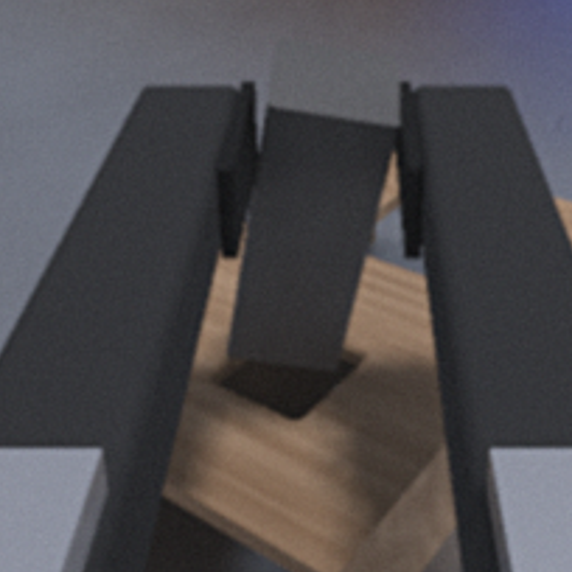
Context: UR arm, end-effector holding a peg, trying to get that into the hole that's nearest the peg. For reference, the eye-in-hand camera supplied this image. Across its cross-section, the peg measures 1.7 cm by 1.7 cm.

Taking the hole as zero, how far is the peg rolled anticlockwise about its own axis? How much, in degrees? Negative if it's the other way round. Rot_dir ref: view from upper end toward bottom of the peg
35
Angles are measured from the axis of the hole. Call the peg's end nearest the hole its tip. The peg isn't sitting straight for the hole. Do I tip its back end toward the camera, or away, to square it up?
Away
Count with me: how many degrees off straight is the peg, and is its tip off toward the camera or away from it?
12 degrees, away from the camera.
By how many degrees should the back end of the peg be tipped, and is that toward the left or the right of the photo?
11°, toward the left.
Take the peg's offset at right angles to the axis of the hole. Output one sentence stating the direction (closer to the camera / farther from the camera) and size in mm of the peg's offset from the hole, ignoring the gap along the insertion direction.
The peg is 2 mm farther from the camera.
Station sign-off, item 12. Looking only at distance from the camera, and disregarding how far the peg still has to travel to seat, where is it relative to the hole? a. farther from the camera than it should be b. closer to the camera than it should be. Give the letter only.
a
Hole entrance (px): (287, 365)
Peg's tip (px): (286, 321)
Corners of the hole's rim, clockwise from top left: (206, 376), (279, 317), (366, 354), (297, 420)
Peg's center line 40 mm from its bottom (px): (329, 115)
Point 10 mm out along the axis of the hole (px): (284, 312)
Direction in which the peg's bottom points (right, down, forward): [-0.18, 0.83, 0.53]
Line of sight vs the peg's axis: 44°
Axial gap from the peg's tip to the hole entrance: 6 mm
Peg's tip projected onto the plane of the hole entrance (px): (288, 355)
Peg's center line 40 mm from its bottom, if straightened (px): (269, 86)
